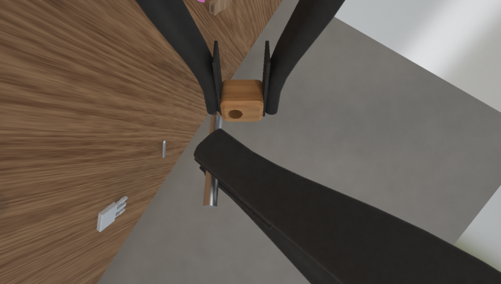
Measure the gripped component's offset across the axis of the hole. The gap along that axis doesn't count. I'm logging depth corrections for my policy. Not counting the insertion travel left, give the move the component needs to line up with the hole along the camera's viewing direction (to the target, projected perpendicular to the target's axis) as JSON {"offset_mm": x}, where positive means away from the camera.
{"offset_mm": 15}
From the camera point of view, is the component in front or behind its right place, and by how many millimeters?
In front, 15 mm
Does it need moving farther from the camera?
Yes.
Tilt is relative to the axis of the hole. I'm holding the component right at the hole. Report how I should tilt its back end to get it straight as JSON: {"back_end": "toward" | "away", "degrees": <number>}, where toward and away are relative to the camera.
{"back_end": "toward", "degrees": 5}
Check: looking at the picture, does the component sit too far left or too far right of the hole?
Too far left
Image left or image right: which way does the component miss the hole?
Image left
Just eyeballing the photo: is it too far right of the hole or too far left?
It's too far left.
